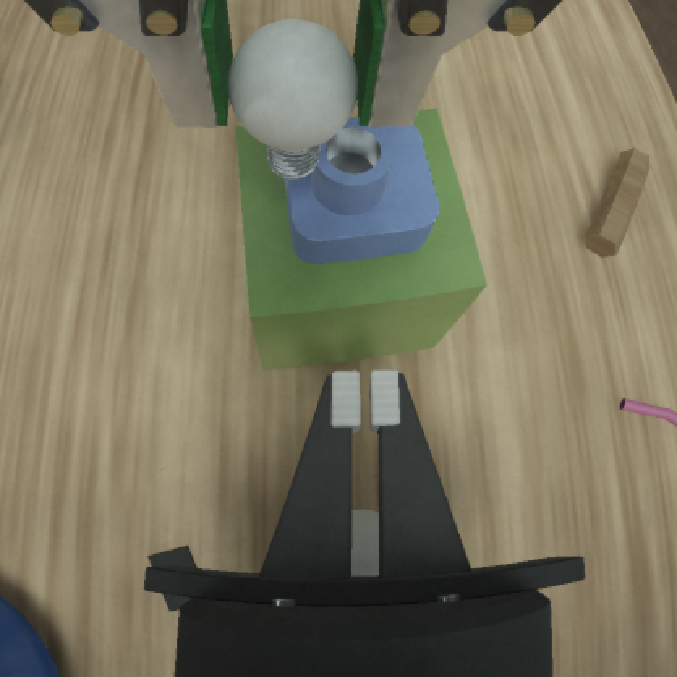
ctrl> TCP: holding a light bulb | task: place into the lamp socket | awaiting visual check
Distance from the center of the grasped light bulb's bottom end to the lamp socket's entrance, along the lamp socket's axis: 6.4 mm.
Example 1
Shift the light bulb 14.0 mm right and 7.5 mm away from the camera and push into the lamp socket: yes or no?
Yes. It's already straight, so go ahead.
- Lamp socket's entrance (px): (353, 150)
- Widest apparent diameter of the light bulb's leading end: 50 px
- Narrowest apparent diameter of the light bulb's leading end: 42 px
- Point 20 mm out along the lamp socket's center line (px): (360, 100)
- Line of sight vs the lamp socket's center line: 33°
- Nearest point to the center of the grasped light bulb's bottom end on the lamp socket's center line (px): (355, 135)
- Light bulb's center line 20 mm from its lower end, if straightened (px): (293, 105)
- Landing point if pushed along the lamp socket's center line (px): (293, 171)
